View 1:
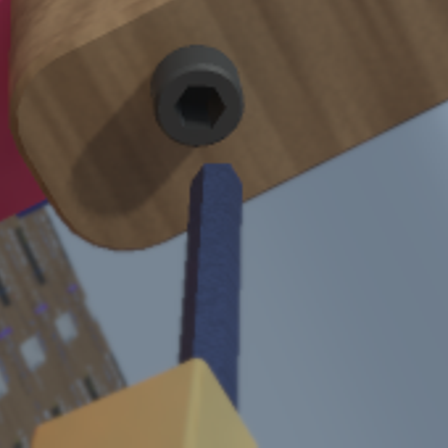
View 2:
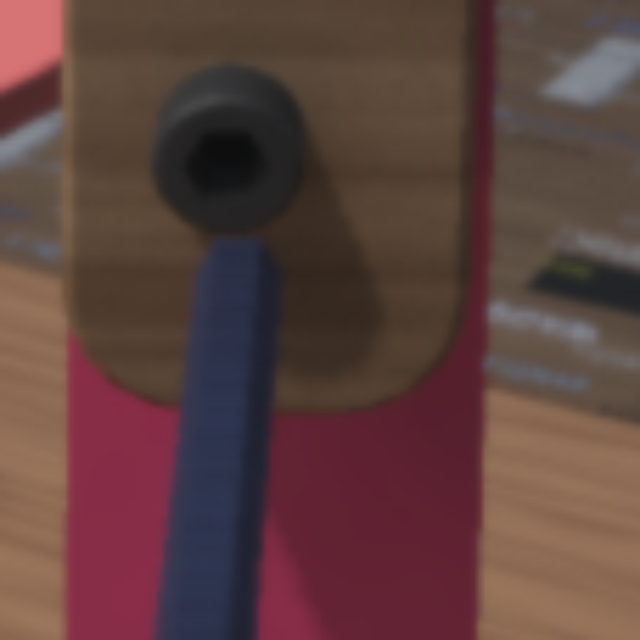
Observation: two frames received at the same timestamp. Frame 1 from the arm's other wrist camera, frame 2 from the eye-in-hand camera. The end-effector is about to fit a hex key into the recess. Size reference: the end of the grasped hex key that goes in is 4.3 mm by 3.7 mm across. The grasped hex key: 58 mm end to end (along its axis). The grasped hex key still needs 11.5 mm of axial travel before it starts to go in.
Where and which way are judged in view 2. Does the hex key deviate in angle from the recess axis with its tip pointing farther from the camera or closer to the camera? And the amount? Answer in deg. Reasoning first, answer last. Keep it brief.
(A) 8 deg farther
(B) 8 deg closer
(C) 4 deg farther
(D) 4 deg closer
Tip at (239, 268)
20 mm back along its center line: (215, 529)
If it were straight, that would be at (217, 473)
The difference has a component of 58.2 px farther from the camera
At about 20.99 px/mm, that's 58.2 / 20.99 = 2.8 mm
Its back end leans asin(2.8 / 20) = 8° that way, so its tip points closer to the camera
=> B

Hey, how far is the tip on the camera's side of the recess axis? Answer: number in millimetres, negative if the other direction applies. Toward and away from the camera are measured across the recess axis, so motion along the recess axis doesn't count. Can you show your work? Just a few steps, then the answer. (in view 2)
View 2: tip at (239, 268), recess at (226, 167)
View 1: tip at (216, 181), recess at (199, 107)
Let g be the gap along the axis, d the offset away from view 2's camera, and s the offset to the right in view 2
s ≈ 1.2 mm
In view 2 it looks 4.8 mm out along the axis: 0.41 g + 0.91 d - 0.01 s = 4.8
In view 1 it looks 0.1 mm across the axis (right is positive): -0.99 d + 0.17 s = 0.1
Solving: g = 11.5 mm, d = 0.1 mm
=> -0.1
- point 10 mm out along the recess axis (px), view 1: (210, 160)
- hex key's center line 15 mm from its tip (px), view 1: (211, 287)
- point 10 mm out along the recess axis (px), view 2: (216, 249)
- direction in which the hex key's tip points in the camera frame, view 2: [0.00, -0.34, 0.94]
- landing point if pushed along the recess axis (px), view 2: (249, 172)
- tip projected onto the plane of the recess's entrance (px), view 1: (203, 119)
